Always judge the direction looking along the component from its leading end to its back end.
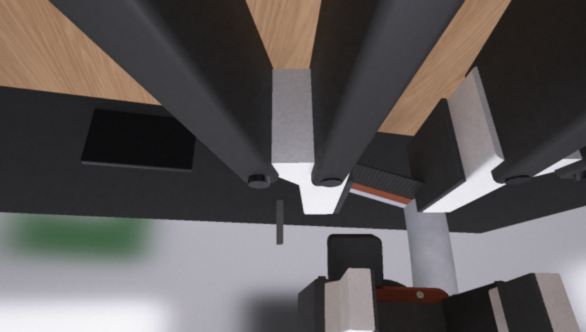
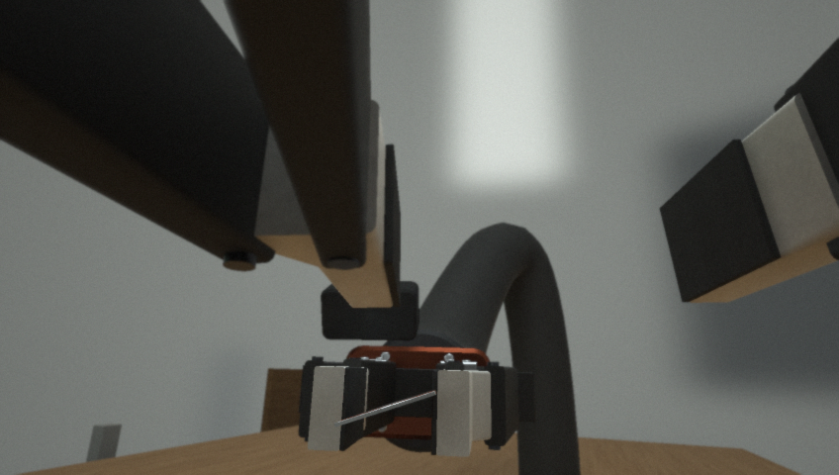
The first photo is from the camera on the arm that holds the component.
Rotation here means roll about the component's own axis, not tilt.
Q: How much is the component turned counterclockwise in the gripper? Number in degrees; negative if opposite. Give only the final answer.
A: 19
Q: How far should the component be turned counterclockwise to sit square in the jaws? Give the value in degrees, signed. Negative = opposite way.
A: -19
